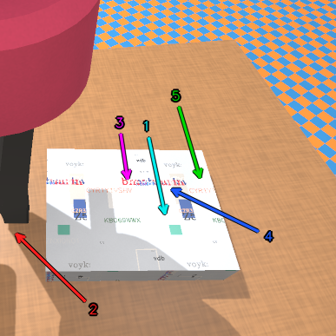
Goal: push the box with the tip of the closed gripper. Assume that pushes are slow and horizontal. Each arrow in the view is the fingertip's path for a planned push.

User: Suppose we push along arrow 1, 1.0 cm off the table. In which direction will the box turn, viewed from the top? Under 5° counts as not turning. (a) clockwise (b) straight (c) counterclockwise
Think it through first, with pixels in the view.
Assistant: The push goes from (148, 138) to (164, 213).
In the view, it goes mostly down.
The center of mass is at (130, 210).
The push's line passes right of the center of mass.
Pushing down, right of the center of mass, turns it clockwise.
Answer: a
